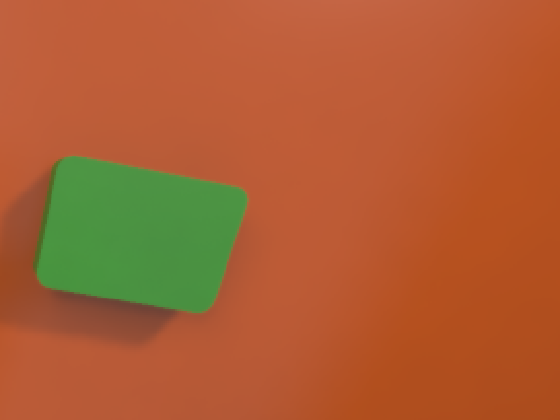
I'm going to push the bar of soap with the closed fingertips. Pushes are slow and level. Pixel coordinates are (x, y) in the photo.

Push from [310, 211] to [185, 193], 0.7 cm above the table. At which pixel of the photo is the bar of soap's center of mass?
[132, 236]

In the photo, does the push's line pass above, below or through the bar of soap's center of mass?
Above it

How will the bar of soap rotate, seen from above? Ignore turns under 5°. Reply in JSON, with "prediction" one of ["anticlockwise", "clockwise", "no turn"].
{"prediction": "anticlockwise"}
